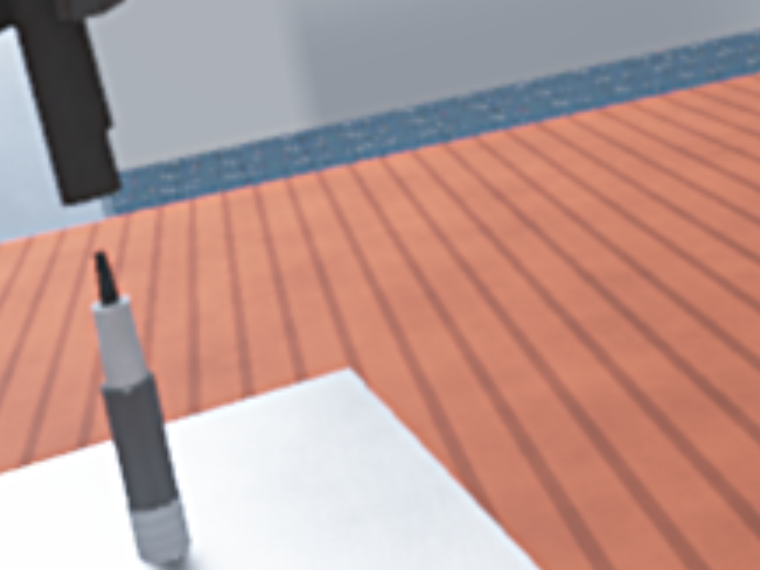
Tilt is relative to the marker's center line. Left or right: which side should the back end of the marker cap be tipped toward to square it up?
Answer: Right
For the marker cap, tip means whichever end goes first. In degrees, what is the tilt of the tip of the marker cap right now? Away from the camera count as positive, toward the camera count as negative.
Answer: -5.0°
